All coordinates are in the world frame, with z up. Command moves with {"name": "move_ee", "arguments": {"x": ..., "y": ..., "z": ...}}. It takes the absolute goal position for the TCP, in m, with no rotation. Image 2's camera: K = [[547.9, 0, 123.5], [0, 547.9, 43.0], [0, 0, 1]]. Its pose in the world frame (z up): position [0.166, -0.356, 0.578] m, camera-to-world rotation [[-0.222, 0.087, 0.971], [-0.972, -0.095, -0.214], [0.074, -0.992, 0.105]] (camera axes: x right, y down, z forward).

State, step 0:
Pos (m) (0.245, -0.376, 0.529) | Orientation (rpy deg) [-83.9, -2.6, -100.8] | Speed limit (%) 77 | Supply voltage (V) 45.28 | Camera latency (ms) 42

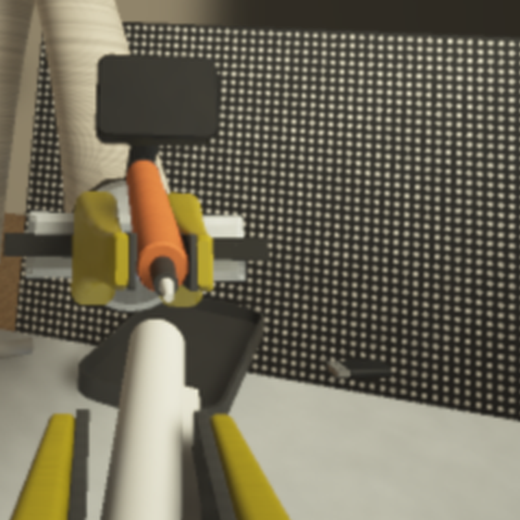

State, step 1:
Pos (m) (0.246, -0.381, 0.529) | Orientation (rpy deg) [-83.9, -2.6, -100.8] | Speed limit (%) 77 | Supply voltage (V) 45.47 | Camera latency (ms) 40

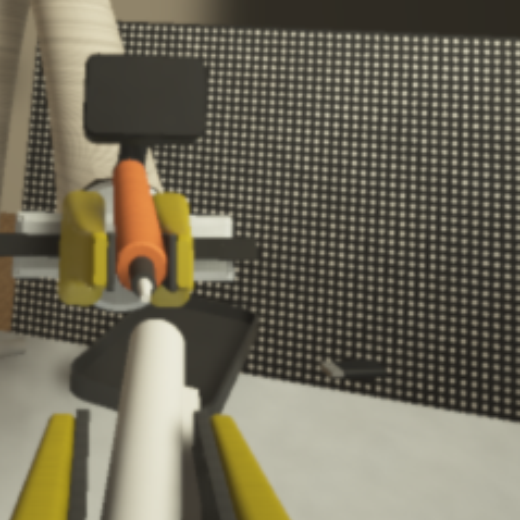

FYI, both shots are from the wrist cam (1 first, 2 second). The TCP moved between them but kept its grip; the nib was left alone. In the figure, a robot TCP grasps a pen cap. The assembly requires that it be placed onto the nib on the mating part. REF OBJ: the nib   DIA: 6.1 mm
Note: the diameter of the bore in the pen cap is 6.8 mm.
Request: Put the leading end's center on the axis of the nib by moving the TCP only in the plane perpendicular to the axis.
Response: {"name": "move_ee", "arguments": {"x": 0.246, "y": -0.379, "z": 0.531}}

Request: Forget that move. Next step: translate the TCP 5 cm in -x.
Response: {"name": "move_ee", "arguments": {"x": 0.196, "y": -0.381, "z": 0.529}}

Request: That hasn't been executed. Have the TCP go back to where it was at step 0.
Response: {"name": "move_ee", "arguments": {"x": 0.245, "y": -0.376, "z": 0.529}}
